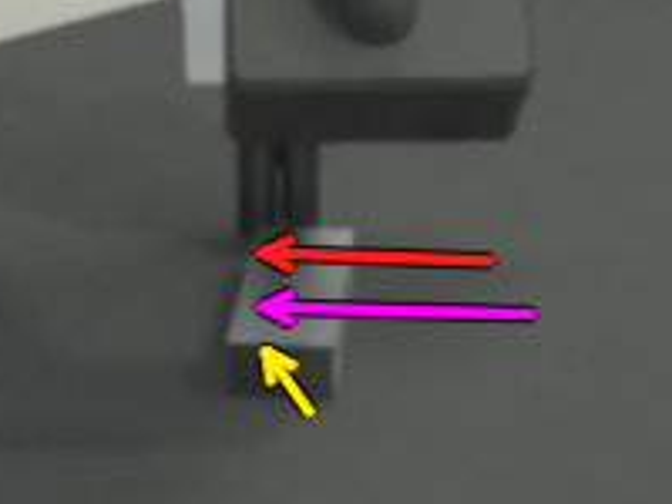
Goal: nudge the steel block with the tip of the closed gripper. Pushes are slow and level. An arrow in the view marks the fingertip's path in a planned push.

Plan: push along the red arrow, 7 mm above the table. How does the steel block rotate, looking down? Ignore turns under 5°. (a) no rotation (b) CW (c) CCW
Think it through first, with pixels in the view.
The push goes from (489, 261) to (262, 252).
In the view, it goes mostly left.
The center of mass is at (294, 309).
The push's line passes above the center of mass.
Pushing left, above the center of mass, turns it counterclockwise.
Answer: c
